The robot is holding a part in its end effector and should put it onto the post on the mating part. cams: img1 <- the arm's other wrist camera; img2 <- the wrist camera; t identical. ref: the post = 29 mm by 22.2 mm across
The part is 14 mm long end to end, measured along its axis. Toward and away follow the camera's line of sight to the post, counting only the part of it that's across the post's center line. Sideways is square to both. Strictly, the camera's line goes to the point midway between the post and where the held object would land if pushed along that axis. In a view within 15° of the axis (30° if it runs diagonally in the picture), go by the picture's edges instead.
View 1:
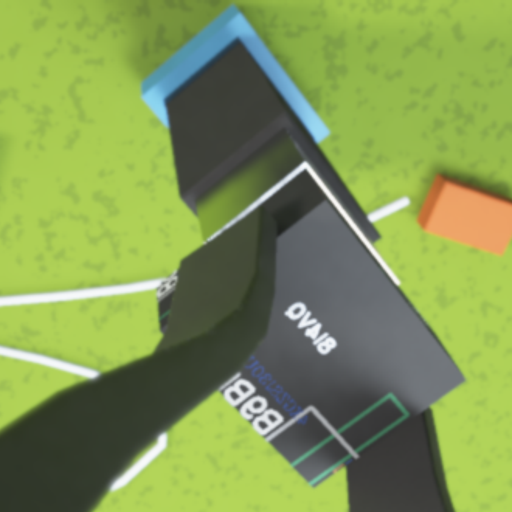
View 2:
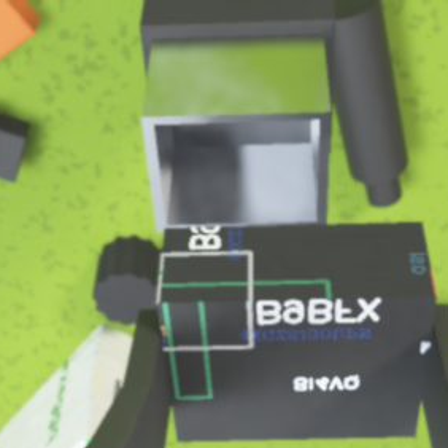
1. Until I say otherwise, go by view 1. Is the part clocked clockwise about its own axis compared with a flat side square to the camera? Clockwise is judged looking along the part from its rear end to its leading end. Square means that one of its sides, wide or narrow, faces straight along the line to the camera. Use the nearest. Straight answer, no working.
No
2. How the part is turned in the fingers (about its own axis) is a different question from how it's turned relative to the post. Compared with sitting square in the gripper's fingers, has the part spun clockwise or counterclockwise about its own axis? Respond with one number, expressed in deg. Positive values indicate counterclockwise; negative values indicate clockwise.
-0.1
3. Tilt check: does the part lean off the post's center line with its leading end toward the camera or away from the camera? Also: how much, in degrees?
0.0 degrees
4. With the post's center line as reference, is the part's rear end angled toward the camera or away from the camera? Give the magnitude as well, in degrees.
0.0 degrees
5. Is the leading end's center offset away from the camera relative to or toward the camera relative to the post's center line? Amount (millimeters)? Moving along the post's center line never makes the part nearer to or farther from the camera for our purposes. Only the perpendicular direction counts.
Toward, 7.2 mm
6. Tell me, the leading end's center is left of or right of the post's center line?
Left
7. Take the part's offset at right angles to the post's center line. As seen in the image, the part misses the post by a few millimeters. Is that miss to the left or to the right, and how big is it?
To the left, 3.2 mm
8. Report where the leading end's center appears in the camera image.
(301, 310)
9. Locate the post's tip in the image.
(304, 264)
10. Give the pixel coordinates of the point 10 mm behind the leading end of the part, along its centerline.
(313, 341)
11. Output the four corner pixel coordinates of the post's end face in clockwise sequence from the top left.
(203, 243), (305, 162), (399, 283), (302, 355)
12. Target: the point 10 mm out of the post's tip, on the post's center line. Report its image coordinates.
(313, 286)
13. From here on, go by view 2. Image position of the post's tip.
(239, 175)
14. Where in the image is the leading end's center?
(292, 298)
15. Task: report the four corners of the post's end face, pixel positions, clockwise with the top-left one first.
(141, 117), (330, 111), (327, 227), (156, 231)
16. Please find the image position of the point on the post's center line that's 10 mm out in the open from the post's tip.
(238, 213)
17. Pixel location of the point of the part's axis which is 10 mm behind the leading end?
(295, 350)
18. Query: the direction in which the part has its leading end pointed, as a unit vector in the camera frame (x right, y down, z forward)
[0.00, -0.74, 0.67]
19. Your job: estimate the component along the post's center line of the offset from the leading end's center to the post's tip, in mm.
30.8 mm
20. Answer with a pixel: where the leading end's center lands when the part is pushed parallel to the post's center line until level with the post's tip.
(287, 167)
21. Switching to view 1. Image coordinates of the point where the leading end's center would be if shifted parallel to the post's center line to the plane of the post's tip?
(272, 236)
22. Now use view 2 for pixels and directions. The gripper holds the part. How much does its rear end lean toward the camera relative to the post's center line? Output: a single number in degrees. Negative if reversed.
0.0
